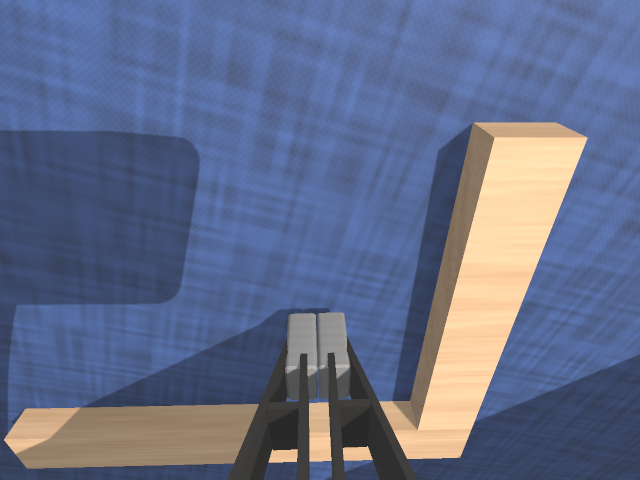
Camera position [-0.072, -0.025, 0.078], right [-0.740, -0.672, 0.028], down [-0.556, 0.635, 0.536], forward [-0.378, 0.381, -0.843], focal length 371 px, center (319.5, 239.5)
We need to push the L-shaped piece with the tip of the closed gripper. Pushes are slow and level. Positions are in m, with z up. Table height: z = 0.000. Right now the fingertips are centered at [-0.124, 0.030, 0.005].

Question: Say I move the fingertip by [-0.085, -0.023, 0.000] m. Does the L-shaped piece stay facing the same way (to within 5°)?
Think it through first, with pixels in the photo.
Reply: The push goes from [316, 328] to [549, 408].
In the photo, it goes mostly right.
The center of mass is at [321, 392].
The push's line passes above the center of mass.
Pushing right, above the center of mass, turns it clockwise.
Answer: No.
